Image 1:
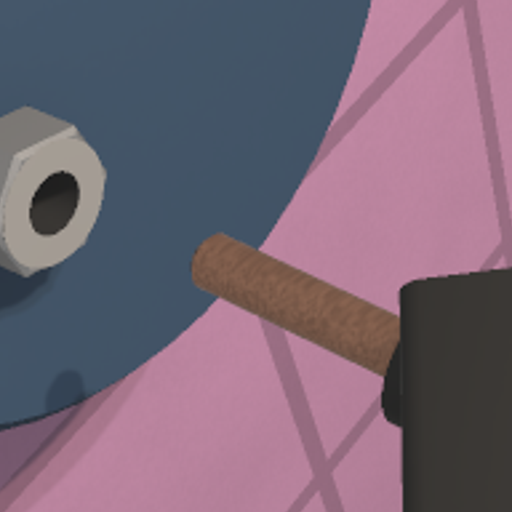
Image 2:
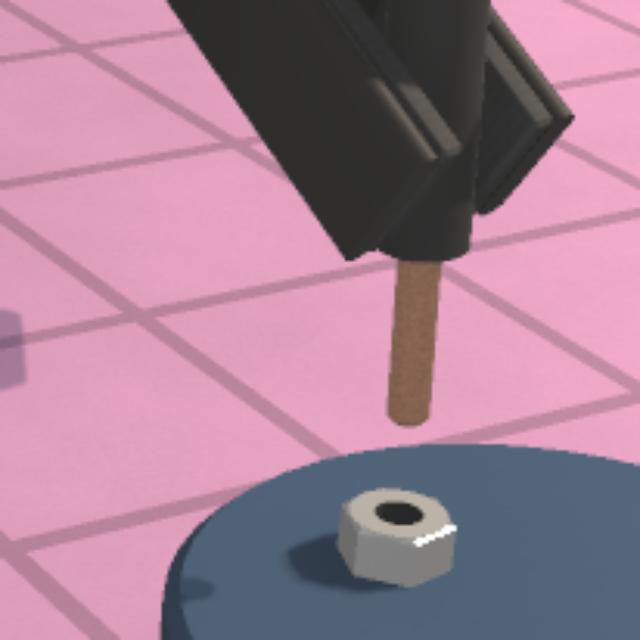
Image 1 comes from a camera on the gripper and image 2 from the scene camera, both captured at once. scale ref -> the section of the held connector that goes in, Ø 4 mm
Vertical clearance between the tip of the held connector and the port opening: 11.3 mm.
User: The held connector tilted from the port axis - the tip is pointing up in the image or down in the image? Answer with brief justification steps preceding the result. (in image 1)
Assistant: Tip at (204,257)
10 mm back along its center line: (322,313)
If it were straight, that would be at (322,308)
The difference has a component of 5.0 px down in the image
At about 15.31 px/mm, that's 5.0 / 15.31 = 0.3 mm
Its rear end leans asin(0.3 / 10) = 2° that way, so its tip points up in the image
Final answer: Up

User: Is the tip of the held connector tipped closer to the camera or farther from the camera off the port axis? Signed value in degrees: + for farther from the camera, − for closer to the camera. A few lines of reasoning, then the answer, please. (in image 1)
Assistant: If it were straight, the held connector would be seen about 56° from end-on
It's seen about 57° from end-on
Its rear end leans 57 - 56 = 1° farther from the camera, so its tip points closer to the camera
Final answer: -1

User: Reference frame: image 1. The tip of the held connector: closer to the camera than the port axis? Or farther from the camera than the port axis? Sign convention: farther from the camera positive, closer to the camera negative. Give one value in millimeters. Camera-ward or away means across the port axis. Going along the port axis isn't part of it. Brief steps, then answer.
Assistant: Image 1: tip at (204,257), port at (54,203)
Image 2: tip at (407,420), port at (398,513)
Let g be the gap along the axis, d the offset away from image 1's camera, and s the offset downward in image 1
s ≈ -0.7 mm
In image 1 it looks 10.3 mm out along the axis: 0.77 g + 0.63 d = 10.3
In image 2 it looks 8.7 mm out along the axis: 0.88 g - 0.45 d + 0.16 s = 8.7
Solving: g = 11.3 mm, d = 2.5 mm
Final answer: +2.5
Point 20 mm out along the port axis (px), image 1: (284,303)
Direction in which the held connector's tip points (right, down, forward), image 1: [-0.84, -0.38, 0.38]
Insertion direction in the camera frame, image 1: [-0.85, -0.35, 0.40]
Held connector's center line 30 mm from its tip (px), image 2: (429,118)
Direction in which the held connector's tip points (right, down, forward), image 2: [0.01, 0.91, 0.42]
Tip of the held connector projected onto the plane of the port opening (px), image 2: (395,526)
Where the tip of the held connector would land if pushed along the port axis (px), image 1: (80,204)
